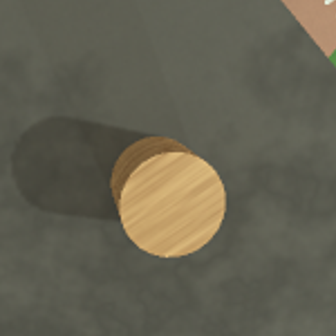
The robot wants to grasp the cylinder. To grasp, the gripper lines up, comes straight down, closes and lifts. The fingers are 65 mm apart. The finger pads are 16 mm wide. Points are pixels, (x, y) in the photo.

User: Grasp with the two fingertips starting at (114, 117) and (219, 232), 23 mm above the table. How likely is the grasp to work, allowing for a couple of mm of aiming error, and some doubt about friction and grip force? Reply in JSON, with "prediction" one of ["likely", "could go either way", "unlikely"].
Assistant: {"prediction": "likely"}
